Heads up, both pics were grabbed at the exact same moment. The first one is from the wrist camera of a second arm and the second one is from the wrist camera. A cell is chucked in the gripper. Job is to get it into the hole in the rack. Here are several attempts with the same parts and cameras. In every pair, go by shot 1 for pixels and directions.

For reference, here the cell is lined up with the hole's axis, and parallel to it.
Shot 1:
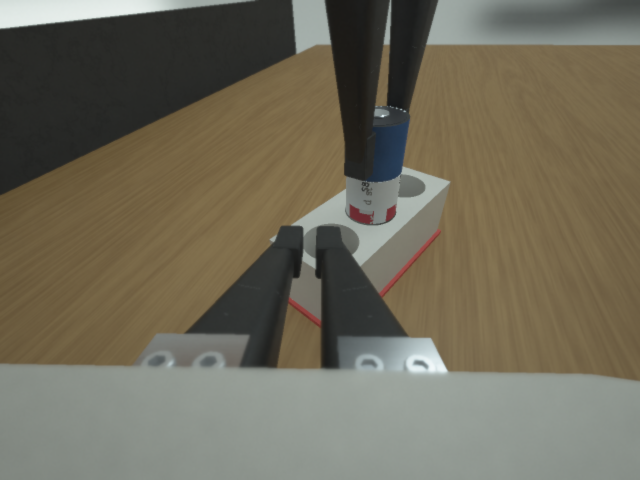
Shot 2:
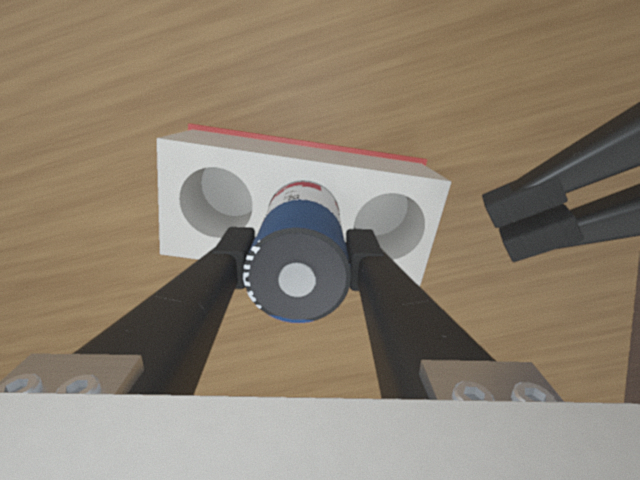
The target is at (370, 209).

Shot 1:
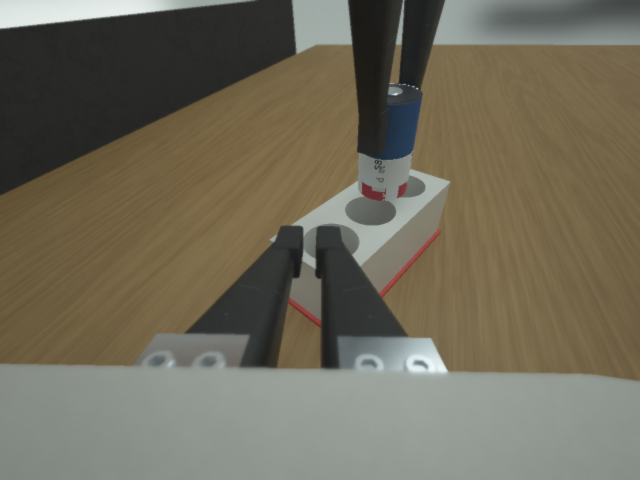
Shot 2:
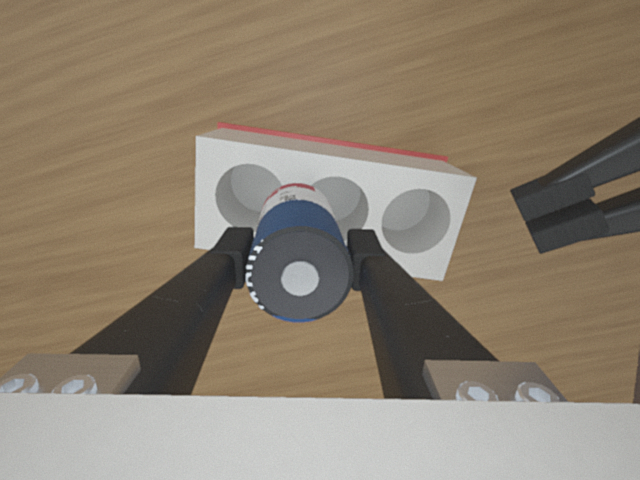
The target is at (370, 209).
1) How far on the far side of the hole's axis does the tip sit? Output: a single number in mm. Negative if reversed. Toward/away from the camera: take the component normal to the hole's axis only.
16.6
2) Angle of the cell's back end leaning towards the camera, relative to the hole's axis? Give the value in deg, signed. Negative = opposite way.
3.9
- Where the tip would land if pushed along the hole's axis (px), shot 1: (380, 197)

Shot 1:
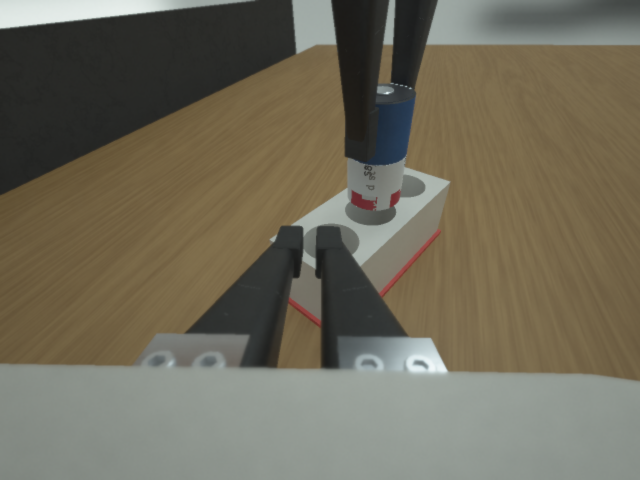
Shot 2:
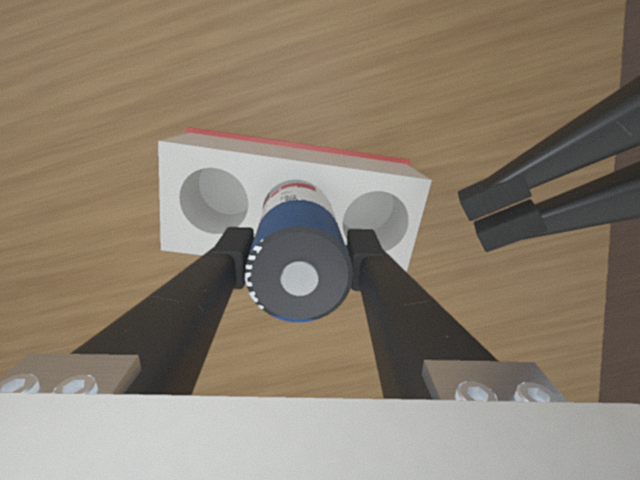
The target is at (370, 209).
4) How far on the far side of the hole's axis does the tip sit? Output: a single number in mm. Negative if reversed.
-1.8
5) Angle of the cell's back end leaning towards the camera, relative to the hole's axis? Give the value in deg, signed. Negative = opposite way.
1.8
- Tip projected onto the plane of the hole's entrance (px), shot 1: (371, 211)
